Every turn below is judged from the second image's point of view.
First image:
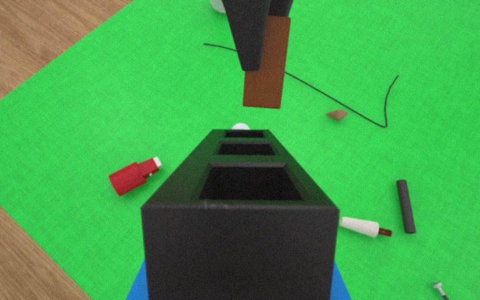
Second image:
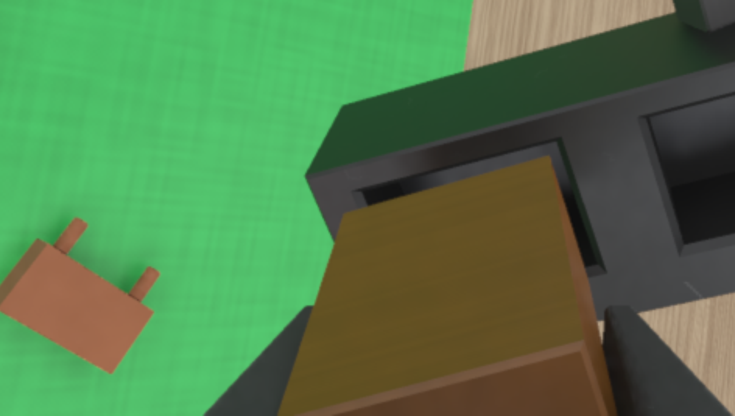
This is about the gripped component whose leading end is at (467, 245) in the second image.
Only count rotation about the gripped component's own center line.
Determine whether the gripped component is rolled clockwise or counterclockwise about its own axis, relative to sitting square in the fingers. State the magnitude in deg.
17° counterclockwise
